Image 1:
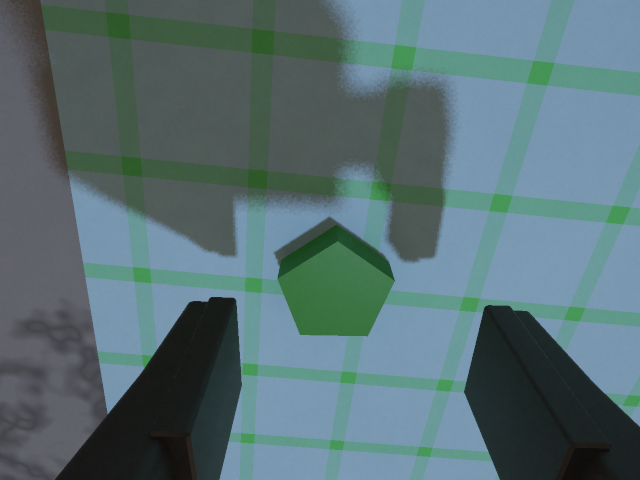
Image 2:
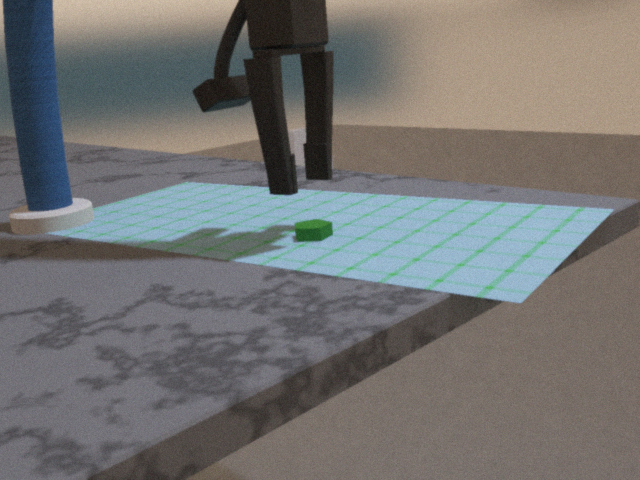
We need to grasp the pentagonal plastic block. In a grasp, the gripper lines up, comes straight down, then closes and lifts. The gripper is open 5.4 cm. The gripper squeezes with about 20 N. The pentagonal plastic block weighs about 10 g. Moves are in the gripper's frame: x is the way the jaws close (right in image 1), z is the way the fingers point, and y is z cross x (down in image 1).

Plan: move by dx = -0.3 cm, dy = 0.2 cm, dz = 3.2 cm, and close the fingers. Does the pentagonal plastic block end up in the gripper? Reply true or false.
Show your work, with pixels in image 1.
Open fingertips: [247, 282] and [425, 287]
Their height above the table: 1.6 cm
Way in: clear.
Between the pads: nothing. They close 0.4 cm short of it.
Answer: false

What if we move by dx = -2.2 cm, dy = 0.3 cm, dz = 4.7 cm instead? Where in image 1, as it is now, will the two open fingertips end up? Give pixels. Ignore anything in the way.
[201, 257] and [361, 262]

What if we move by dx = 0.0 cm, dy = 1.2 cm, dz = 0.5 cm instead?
[245, 369] and [457, 375]

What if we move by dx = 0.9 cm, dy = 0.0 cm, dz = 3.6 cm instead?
[288, 270] and [462, 275]

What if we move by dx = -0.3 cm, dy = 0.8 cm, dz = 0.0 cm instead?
[227, 371] and [451, 377]

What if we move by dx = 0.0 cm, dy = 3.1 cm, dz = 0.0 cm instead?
[245, 438] and [450, 443]

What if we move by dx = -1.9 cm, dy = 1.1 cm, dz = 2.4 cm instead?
[191, 318] and [374, 323]
